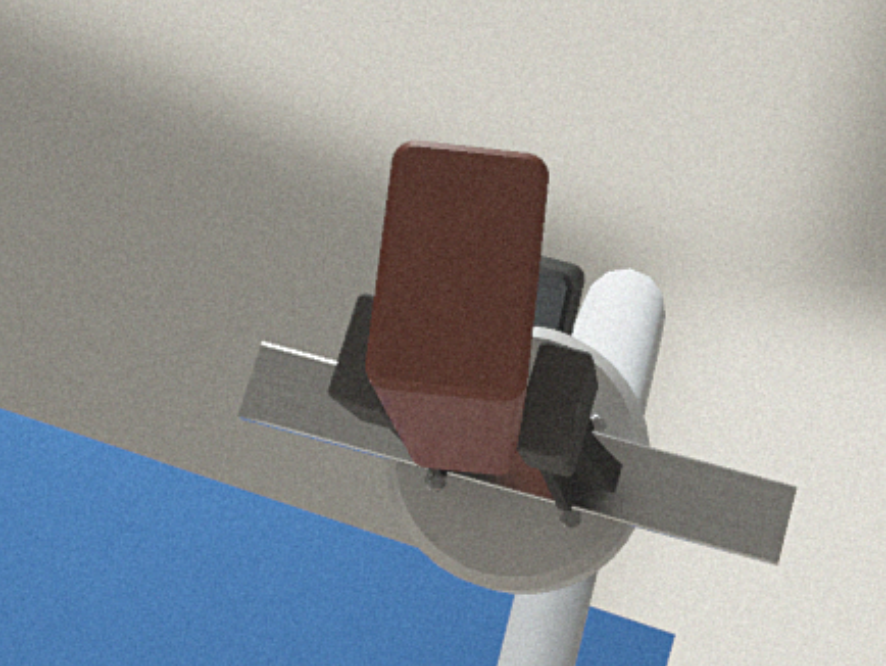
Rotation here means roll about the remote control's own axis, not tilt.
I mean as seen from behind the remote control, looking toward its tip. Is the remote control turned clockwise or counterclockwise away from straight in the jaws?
clockwise
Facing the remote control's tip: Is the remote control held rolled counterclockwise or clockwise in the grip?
counterclockwise
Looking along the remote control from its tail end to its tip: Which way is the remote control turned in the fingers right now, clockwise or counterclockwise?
clockwise
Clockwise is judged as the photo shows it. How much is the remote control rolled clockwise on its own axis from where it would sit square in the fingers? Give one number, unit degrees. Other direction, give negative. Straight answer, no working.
-10
